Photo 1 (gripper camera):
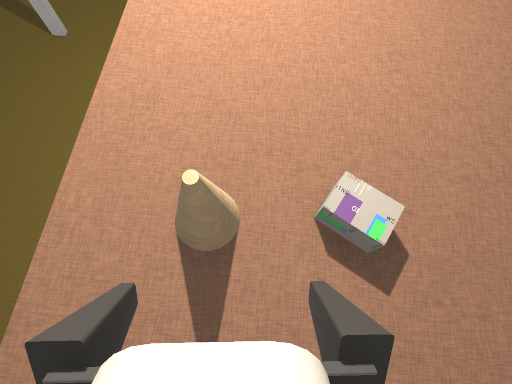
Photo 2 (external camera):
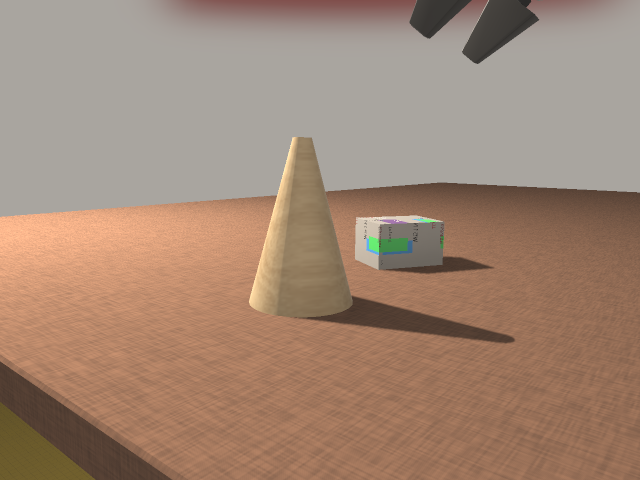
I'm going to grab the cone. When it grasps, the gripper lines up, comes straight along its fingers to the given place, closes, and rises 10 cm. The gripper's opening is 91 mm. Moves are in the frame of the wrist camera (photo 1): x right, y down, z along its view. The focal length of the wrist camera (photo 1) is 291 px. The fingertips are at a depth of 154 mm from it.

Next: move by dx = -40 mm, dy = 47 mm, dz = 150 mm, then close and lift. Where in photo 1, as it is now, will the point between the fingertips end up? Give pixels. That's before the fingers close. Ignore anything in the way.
[201, 287]

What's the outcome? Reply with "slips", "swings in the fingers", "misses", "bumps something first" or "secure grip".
misses

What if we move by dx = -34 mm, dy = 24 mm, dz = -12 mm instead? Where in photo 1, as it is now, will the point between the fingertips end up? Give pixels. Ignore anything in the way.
[152, 350]

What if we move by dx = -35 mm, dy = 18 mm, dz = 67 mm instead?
[187, 286]
